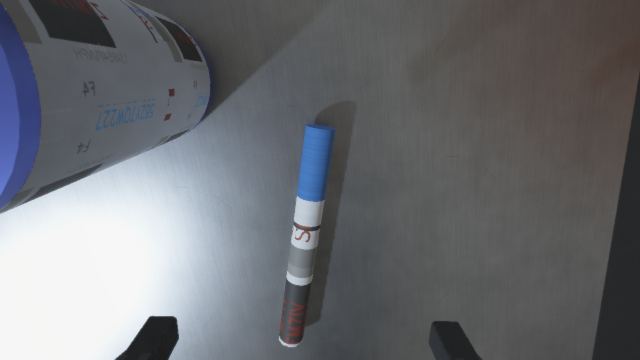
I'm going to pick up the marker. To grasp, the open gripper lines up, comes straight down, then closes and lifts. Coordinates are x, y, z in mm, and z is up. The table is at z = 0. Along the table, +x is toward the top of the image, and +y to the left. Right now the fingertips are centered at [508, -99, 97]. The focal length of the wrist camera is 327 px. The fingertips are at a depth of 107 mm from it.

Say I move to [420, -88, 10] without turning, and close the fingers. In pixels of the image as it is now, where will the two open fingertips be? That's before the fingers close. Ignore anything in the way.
[231, 343] and [356, 345]

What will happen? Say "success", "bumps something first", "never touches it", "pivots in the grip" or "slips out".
slips out
